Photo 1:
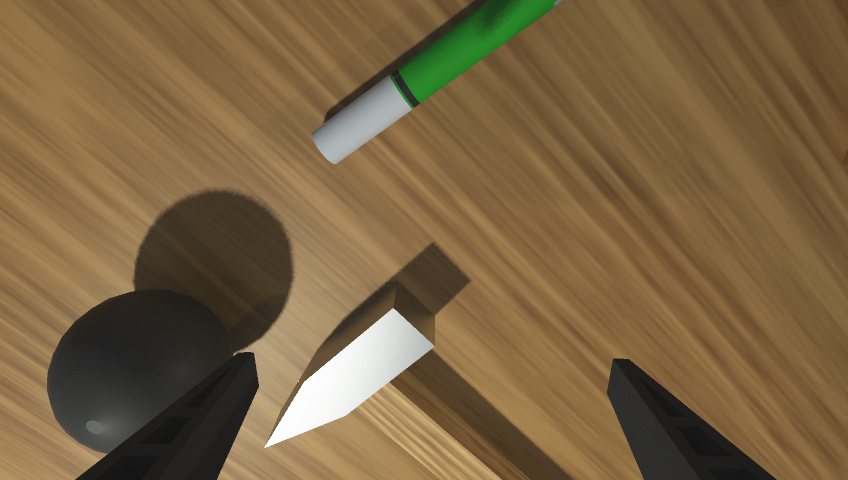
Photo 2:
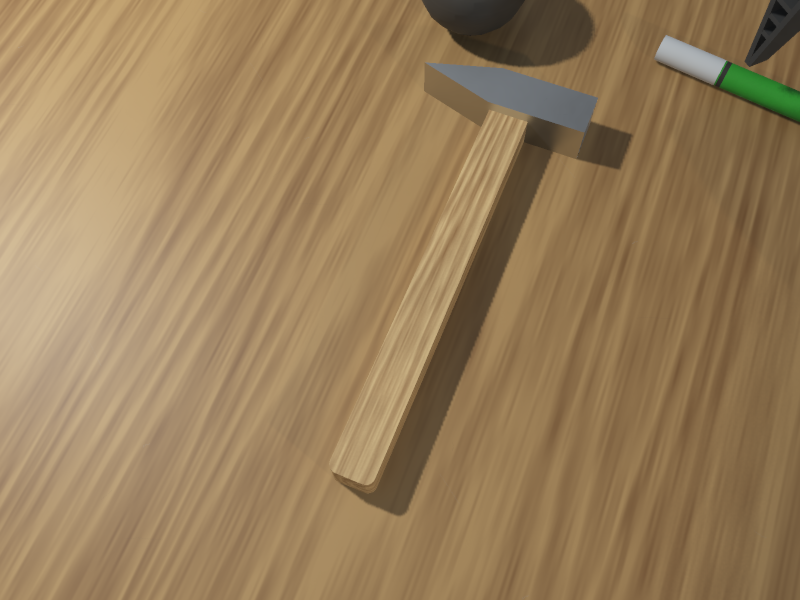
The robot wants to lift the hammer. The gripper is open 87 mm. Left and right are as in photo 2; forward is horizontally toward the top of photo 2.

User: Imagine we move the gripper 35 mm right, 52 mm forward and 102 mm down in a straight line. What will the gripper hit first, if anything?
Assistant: Nothing
